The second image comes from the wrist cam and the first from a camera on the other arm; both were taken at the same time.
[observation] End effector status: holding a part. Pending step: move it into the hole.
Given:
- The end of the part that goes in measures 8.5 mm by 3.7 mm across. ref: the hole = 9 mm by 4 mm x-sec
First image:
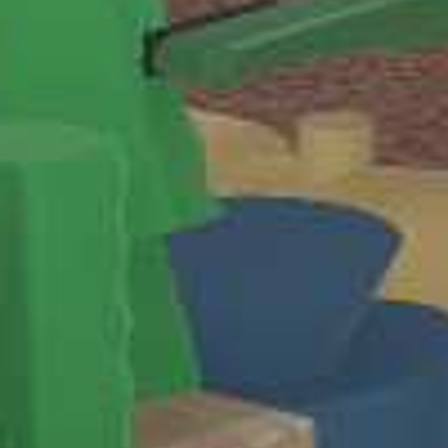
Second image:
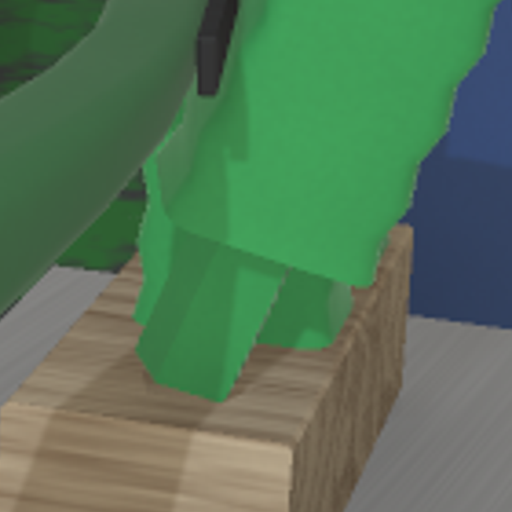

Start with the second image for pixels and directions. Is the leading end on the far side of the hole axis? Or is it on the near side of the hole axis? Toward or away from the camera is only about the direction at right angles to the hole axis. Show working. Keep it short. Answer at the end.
The second image: leading end at [186, 380], hole at [191, 388]
The first image: leading end at [168, 393], hole at [157, 411]
Let g be the gap along the axis, d the offset away from the second image's camera, and s the offset to the right in the second image
s ≈ -0.4 mm
In the second image it looks 0.5 mm out along the axis: 0.92 g + 0.4 d = 0.5
In the first image it looks 1.6 mm out along the axis: 0.94 g - 0.3 d + 0.17 s = 1.6
Solving: g = 1.3 mm, d = -1.6 mm
=> Near side
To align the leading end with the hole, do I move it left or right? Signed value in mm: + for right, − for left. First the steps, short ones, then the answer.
Leading end at [186, 380], hole at [191, 388]
Gap along the axis ≈ 1.2 mm
Pushed straight in, it lands at [185, 396]
Its miss has a component of 5.0 px left
Scale that way ≈ 13.27 px/mm
Offset = 5.0 / 13.27 = 0.4 mm
=> 0.4
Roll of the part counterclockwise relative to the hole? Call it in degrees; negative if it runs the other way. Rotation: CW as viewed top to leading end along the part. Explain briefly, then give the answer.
Across its leading end, its midline runs from [136, 364] to [236, 396]
Matched to the hole, that would run from [138, 355] to [235, 406]
So it's rolled about 22° counterclockwise
=> 22
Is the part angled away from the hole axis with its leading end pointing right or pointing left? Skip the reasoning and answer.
Left
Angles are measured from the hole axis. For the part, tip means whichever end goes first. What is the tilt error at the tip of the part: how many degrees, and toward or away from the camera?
6° away from the camera
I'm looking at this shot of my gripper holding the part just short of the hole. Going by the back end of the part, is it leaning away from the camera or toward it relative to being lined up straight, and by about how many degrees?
Toward the camera, 6°
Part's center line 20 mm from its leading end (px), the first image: [107, 182]
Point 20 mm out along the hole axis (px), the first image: [151, 200]
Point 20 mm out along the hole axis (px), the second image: [207, 133]
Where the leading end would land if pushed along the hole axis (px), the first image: [168, 406]
